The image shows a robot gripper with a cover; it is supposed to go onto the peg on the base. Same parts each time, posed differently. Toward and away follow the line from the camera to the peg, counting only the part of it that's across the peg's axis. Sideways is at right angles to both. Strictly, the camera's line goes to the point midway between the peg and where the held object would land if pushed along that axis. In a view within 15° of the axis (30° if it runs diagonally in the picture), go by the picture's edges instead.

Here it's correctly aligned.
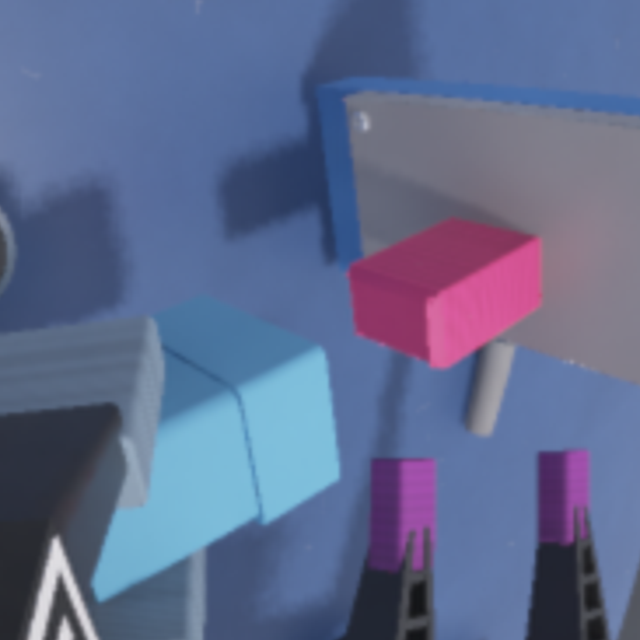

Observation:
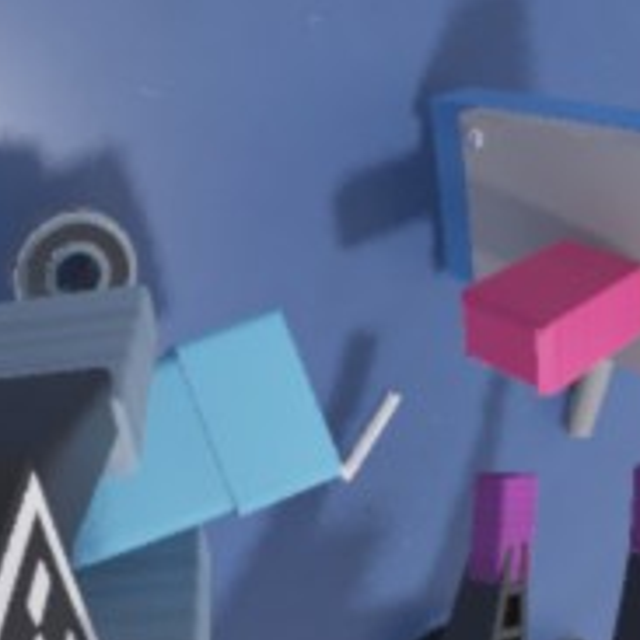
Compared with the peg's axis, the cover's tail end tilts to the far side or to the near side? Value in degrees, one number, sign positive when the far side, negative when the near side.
9

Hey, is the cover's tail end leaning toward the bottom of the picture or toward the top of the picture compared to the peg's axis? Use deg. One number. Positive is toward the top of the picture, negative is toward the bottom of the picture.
4

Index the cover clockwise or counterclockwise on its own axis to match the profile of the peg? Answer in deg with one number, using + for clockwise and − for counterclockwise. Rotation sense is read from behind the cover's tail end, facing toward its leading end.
32

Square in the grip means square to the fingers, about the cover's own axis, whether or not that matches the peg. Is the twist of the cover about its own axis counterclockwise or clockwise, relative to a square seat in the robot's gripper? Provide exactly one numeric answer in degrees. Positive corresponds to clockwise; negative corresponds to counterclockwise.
-31
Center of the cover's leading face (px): [285, 395]
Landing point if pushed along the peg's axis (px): [498, 289]
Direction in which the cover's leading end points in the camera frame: [0.91, -0.31, 0.27]
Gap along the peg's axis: 48 mm

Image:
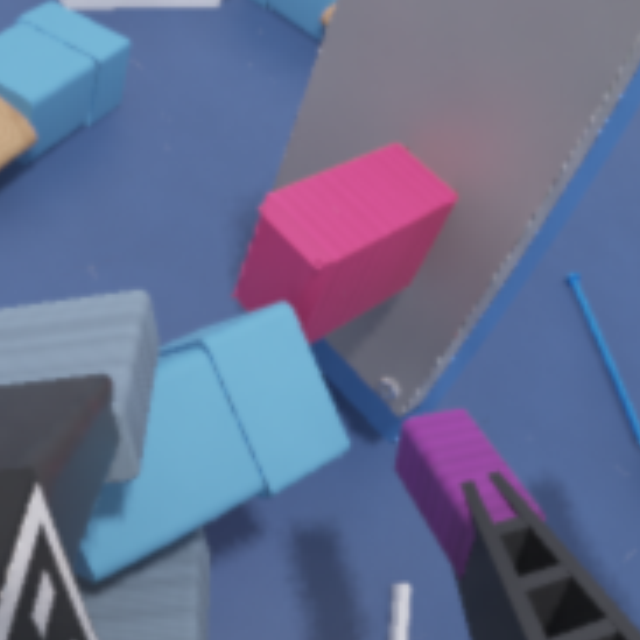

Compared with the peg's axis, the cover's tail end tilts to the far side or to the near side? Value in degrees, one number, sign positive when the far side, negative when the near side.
3

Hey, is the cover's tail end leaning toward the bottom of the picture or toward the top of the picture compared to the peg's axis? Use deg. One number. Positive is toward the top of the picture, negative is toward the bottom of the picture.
2

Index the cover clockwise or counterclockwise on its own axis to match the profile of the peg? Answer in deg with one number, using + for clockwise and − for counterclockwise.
-31

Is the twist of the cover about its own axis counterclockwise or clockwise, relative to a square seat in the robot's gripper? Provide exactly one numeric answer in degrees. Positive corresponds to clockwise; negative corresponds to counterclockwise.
-26
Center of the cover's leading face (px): [267, 385]
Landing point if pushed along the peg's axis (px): [277, 379]
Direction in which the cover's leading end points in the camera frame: [0.79, -0.30, 0.54]
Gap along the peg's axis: 2 mm

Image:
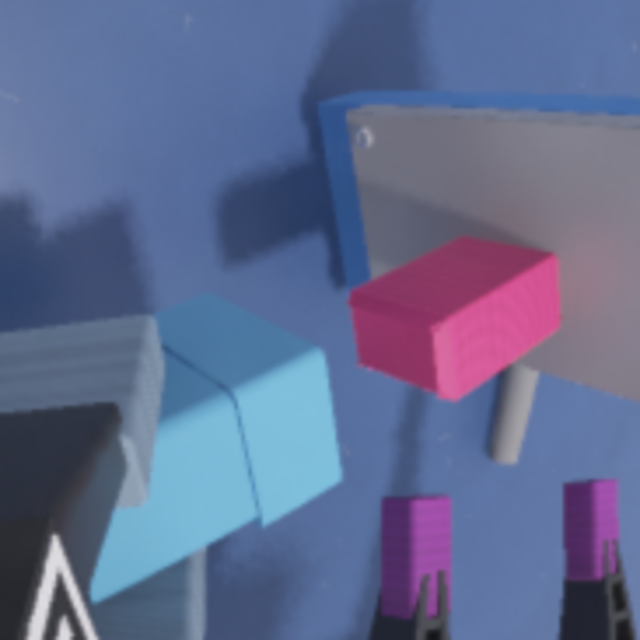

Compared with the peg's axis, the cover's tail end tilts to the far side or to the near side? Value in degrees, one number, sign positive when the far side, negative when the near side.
2

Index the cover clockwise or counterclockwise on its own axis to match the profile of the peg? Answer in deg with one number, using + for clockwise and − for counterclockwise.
-3

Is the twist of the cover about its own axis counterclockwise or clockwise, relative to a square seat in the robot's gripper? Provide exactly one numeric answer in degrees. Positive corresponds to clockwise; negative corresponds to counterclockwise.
0
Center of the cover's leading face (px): [270, 382]
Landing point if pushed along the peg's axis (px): [361, 335]
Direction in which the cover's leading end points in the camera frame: [0.81, -0.31, 0.50]
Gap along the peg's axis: 21 mm

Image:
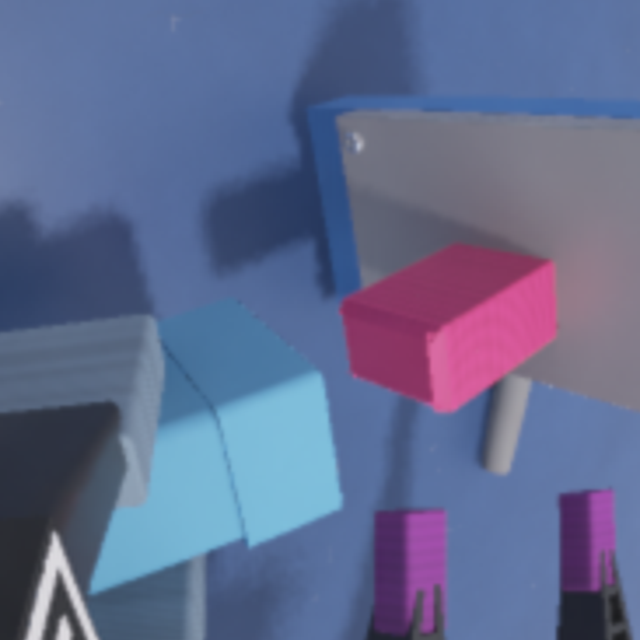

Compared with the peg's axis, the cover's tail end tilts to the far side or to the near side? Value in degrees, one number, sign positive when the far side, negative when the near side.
12

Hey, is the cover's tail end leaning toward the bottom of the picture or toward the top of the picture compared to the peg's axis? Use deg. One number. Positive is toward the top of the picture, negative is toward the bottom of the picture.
7

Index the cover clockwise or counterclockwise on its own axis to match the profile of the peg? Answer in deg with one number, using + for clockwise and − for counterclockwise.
-3

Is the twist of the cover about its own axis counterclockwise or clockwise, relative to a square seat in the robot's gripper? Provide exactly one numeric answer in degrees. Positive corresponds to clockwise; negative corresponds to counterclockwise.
0
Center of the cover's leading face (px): [283, 397]
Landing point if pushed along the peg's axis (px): [366, 352]
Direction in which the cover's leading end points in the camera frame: [0.90, -0.27, 0.33]
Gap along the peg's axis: 18 mm

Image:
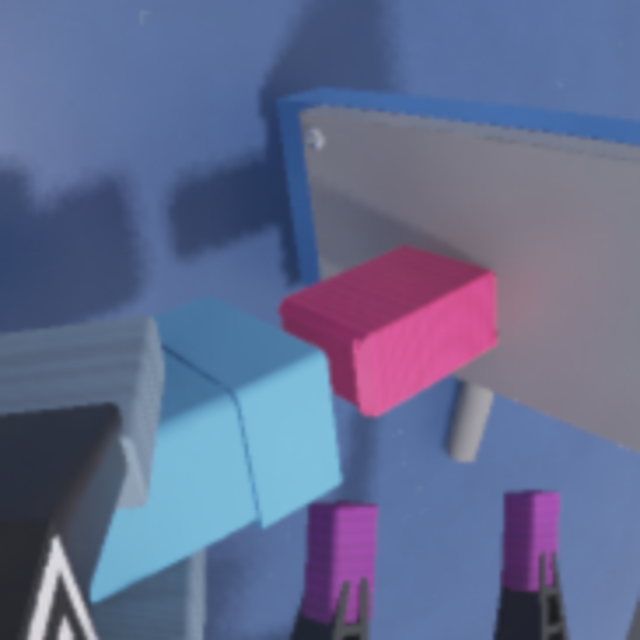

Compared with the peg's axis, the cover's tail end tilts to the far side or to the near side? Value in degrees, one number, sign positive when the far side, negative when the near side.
0

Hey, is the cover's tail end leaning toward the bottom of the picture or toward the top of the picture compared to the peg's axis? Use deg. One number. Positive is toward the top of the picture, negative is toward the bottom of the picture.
0

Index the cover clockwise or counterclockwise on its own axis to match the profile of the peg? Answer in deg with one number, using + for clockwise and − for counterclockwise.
0

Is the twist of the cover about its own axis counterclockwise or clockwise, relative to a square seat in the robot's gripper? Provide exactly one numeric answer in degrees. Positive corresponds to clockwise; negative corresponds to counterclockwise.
0
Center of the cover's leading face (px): [270, 385]
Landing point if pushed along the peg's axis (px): [320, 361]
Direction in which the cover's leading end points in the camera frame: [0.81, -0.29, 0.51]
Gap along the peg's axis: 11 mm

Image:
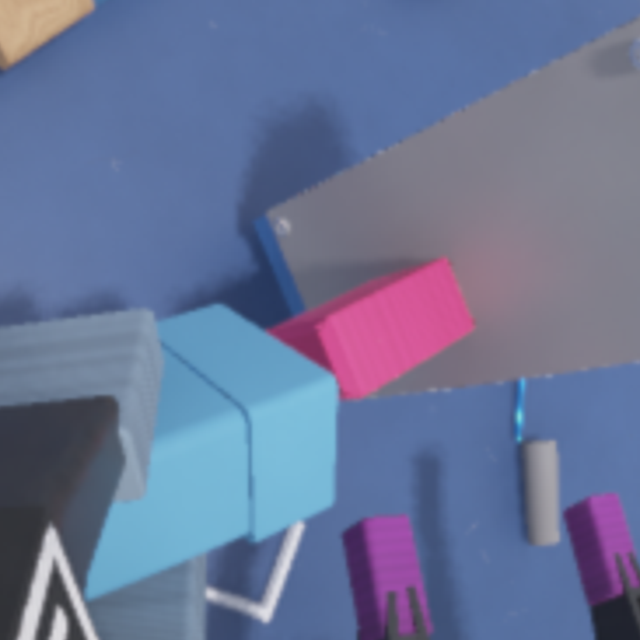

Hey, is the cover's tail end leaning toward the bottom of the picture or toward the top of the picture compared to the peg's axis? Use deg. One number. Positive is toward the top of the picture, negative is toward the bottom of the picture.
6

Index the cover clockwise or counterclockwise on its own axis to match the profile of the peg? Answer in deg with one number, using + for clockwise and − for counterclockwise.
-30

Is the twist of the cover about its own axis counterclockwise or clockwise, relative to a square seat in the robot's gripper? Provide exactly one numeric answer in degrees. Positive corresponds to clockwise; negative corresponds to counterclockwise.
5
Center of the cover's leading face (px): [272, 401]
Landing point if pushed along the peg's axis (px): [328, 371]
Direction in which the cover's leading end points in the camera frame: [0.82, -0.20, 0.53]
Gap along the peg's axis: 12 mm

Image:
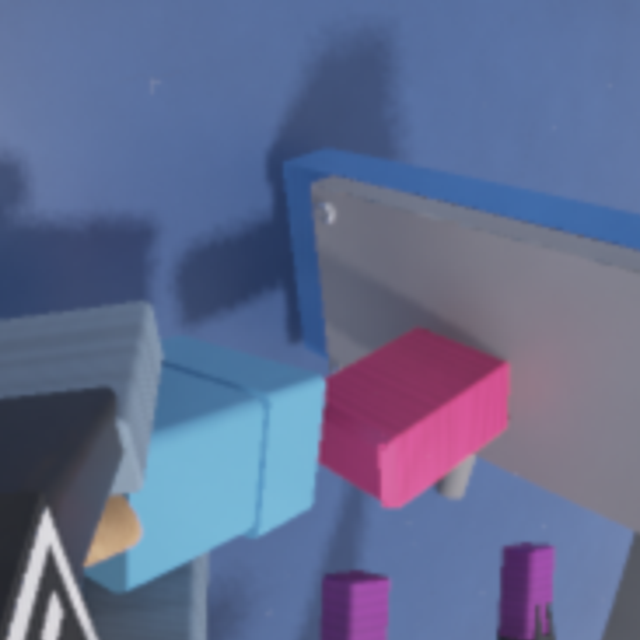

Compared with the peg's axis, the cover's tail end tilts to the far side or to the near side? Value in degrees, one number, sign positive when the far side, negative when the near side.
-24

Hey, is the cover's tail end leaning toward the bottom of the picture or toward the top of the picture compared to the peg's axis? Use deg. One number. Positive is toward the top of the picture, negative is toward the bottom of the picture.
4

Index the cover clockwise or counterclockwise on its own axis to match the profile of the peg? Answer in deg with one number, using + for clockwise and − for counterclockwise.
2

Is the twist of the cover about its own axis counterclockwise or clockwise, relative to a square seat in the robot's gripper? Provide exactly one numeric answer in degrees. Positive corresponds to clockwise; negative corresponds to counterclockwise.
3
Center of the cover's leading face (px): [241, 419]
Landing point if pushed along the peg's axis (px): [286, 395]
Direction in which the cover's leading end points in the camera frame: [0.60, -0.03, 0.80]
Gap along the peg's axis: 10 mm
